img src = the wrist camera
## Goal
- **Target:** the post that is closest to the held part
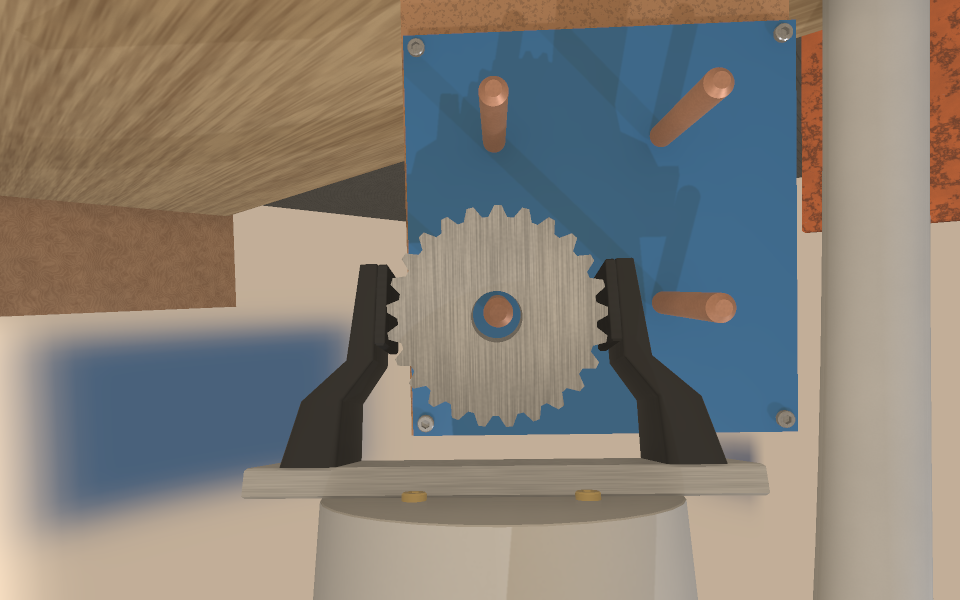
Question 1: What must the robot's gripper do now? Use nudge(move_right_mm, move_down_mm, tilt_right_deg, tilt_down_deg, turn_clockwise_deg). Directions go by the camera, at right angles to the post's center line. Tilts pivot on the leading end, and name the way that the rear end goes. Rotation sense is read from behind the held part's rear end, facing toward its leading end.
nudge(0.5, 0.9, 0, 0, 0)
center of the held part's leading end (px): (496, 314)
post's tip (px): (498, 312)
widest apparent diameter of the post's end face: 17 px
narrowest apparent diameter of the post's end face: 17 px
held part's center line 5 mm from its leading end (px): (496, 315)
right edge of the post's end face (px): (506, 312)
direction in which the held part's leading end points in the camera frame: [0.03, -0.03, 1.00]
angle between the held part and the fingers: 73.6°
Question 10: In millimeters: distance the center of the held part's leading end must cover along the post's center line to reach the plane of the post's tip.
Can't tell exactly when looking along the axis: about 22 to 38 mm. A side view would settle it.
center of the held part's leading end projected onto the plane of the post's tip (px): (496, 309)
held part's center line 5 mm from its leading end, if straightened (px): (496, 315)
